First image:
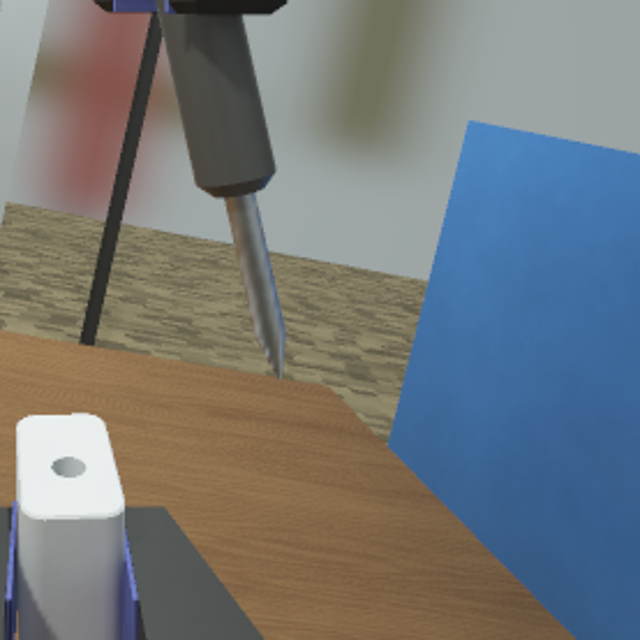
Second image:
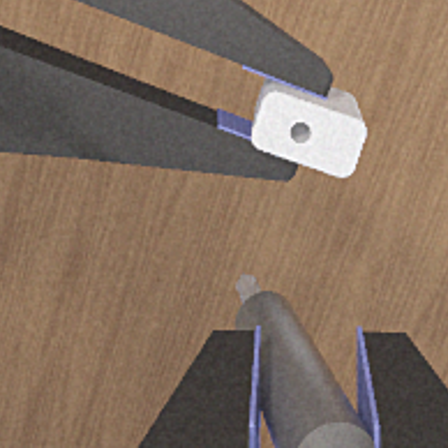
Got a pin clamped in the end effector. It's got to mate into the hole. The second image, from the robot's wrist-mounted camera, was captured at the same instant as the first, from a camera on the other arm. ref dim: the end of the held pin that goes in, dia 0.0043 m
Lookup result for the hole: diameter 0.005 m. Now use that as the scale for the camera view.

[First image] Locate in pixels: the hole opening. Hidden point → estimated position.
[68, 467]
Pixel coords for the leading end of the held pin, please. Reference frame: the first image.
[279, 378]
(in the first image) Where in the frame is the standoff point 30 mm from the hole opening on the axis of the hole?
[70, 261]
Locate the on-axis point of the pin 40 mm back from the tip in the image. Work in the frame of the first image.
[217, 93]
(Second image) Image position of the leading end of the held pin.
[242, 275]
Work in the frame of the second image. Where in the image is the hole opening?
[300, 132]
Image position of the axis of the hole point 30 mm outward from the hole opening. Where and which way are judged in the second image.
[303, 178]
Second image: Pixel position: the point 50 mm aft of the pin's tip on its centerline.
[291, 379]
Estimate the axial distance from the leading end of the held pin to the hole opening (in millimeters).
14.1 mm
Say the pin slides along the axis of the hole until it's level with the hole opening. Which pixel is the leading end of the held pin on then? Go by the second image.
[245, 246]
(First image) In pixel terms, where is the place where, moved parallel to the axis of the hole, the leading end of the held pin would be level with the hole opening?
[275, 475]
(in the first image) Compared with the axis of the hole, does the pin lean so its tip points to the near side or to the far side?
near side
